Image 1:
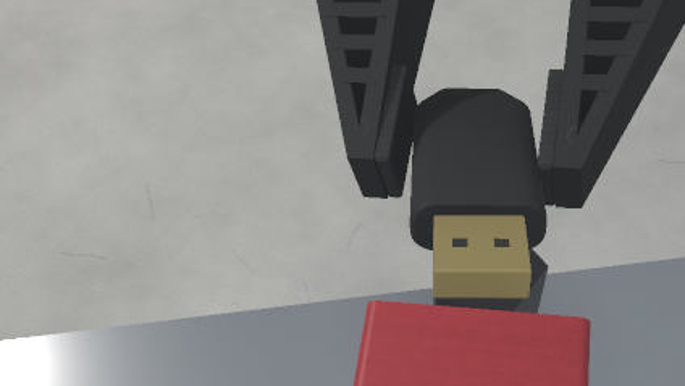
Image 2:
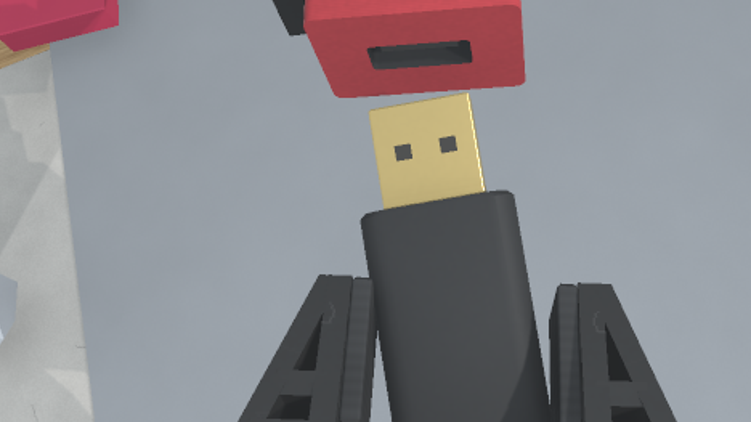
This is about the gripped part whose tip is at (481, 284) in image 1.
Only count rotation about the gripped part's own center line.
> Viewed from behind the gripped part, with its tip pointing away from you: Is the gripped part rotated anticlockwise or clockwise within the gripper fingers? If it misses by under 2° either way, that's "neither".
anticlockwise
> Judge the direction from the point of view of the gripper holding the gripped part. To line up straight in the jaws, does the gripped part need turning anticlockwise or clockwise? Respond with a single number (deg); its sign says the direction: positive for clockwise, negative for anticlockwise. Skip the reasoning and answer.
+4.4
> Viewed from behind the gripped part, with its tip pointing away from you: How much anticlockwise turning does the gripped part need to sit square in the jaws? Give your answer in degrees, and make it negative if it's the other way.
-4.4
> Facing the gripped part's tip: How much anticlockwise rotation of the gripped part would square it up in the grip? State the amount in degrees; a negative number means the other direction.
+4.4
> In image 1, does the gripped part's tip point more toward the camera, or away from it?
toward
